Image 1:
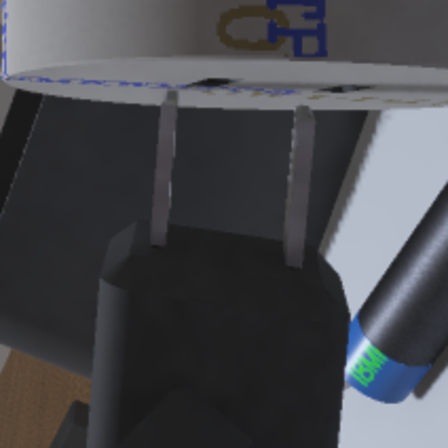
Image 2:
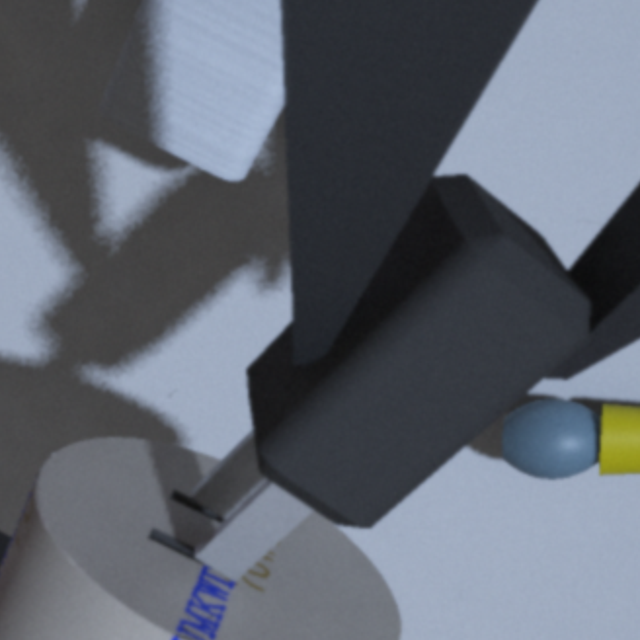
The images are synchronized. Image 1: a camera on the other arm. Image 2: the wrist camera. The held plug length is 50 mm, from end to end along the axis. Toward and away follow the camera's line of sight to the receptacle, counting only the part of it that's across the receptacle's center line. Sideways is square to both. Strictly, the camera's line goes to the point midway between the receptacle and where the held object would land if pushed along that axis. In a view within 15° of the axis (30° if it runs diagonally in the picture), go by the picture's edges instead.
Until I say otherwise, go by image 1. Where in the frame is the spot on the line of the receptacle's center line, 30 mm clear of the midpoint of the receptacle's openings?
[289, 412]

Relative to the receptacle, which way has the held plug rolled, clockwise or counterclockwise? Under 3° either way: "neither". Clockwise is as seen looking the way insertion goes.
Counterclockwise

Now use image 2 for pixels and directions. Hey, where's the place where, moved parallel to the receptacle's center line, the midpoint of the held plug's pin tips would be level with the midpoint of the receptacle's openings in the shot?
[205, 546]

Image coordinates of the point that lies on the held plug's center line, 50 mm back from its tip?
[522, 237]

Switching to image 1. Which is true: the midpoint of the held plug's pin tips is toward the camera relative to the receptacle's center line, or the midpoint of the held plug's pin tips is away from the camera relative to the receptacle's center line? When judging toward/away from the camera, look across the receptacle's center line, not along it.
Away

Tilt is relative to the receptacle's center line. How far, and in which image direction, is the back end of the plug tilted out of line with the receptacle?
6.2° to the left

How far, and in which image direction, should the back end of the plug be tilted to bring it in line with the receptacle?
6.2° to the right

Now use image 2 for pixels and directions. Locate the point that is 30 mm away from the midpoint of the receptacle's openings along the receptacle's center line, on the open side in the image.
[289, 322]

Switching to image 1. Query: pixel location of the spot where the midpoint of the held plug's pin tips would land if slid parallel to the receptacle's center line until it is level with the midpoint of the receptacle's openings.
[236, 86]

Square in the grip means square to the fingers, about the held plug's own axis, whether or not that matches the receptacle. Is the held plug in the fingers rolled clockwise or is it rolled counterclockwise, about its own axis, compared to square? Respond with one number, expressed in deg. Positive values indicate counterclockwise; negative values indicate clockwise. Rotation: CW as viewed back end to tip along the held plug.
-3.6

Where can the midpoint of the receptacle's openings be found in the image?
[279, 85]

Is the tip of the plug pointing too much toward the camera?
Yes

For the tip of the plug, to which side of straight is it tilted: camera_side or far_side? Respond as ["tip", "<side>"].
["tip", "camera_side"]

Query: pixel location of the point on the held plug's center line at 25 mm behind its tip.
[215, 346]

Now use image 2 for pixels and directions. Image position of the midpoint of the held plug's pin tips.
[210, 536]

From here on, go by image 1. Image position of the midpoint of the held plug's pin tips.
[236, 102]

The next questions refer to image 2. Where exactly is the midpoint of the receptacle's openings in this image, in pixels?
[189, 525]

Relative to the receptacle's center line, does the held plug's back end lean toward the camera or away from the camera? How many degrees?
Toward, 0.3°

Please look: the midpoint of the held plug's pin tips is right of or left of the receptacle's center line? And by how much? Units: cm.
Right, 0.3 cm

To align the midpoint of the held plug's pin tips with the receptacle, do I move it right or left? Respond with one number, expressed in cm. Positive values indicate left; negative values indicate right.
0.3
